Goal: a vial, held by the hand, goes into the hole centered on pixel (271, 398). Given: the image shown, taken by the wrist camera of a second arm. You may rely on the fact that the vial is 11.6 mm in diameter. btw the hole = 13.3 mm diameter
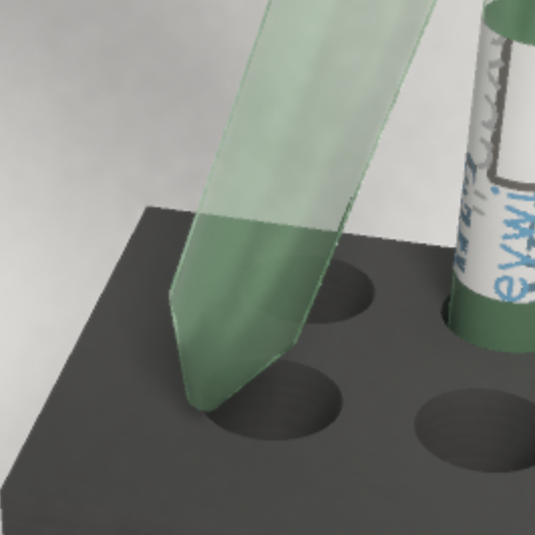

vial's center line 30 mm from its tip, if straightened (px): (205, 83)
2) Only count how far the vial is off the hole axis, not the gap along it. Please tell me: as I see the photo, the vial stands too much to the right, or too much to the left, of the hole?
Too much to the left
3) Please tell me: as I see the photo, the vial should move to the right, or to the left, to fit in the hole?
To the right
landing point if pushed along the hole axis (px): (202, 426)
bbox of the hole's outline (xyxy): [199, 359, 342, 440]
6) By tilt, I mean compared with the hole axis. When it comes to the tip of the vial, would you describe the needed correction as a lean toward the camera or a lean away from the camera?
Toward
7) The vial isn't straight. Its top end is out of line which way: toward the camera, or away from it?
toward
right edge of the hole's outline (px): (342, 400)
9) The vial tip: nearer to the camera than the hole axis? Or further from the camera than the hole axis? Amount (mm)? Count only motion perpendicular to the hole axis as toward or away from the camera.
nearer, 4.7 mm
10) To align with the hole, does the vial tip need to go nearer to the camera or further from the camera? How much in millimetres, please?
further, 4.7 mm
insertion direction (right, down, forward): [-0.07, 0.76, 0.65]
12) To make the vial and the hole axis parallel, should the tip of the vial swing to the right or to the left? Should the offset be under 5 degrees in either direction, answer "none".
right
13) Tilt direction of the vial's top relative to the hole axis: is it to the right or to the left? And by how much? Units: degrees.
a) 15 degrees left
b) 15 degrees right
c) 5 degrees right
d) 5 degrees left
b
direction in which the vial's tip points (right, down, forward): [-0.33, 0.65, 0.68]
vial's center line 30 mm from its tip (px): (306, 122)
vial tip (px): (202, 399)
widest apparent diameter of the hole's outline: 144 px
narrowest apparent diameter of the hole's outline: 81 px
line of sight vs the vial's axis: 50 degrees
